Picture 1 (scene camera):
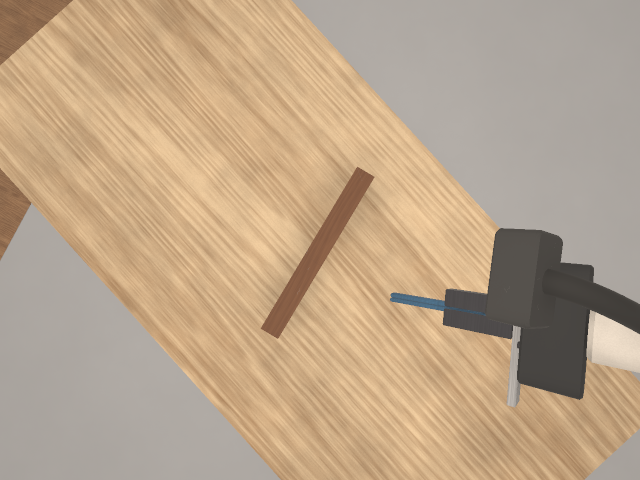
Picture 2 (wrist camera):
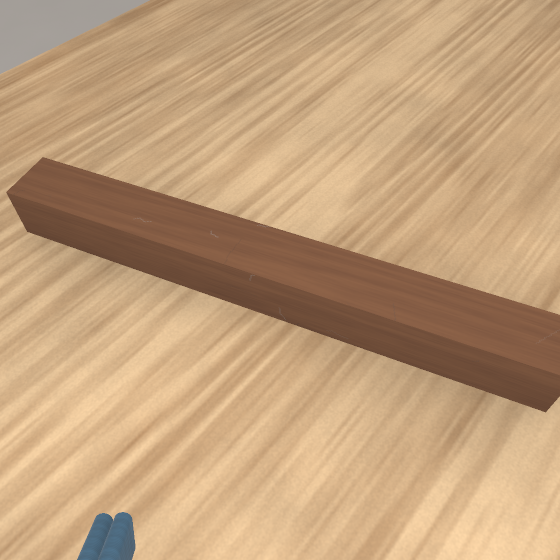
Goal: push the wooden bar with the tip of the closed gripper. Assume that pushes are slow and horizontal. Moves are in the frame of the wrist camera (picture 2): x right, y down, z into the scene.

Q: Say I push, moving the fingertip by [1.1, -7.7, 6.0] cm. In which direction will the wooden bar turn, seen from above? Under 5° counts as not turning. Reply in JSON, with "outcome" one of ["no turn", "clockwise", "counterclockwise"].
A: {"outcome": "clockwise"}
